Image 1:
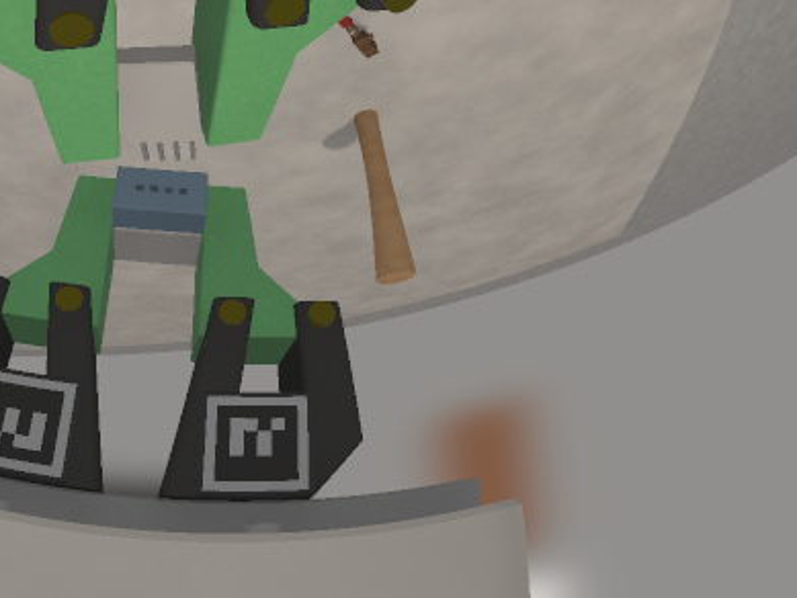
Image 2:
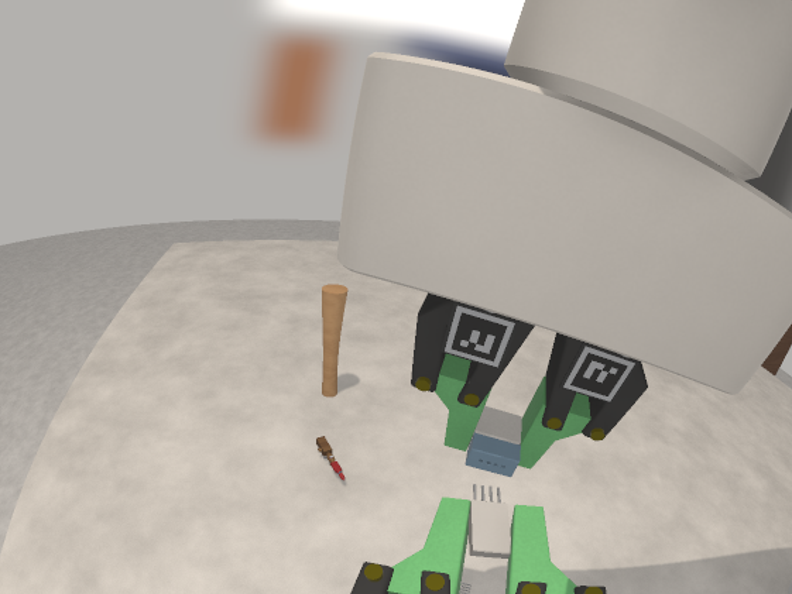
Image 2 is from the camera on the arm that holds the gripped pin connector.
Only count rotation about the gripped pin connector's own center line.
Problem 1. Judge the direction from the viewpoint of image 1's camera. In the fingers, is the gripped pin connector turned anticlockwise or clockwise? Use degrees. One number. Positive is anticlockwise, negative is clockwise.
-14
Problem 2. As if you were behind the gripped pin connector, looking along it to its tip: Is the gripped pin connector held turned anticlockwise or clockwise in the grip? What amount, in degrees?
14 deg clockwise
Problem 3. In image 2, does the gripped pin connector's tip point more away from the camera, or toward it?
Away
